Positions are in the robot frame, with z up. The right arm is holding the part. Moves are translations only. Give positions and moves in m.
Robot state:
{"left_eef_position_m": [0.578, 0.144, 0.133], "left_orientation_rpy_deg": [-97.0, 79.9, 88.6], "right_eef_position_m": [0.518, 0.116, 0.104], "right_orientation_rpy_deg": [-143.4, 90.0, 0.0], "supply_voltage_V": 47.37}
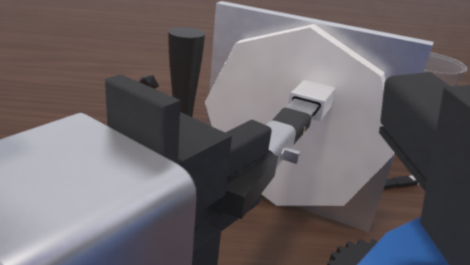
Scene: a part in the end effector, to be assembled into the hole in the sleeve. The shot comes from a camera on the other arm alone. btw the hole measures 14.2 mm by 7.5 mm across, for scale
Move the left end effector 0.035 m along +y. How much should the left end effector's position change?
[0.000, 0.035, 0.000]

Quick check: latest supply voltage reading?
47.37 V
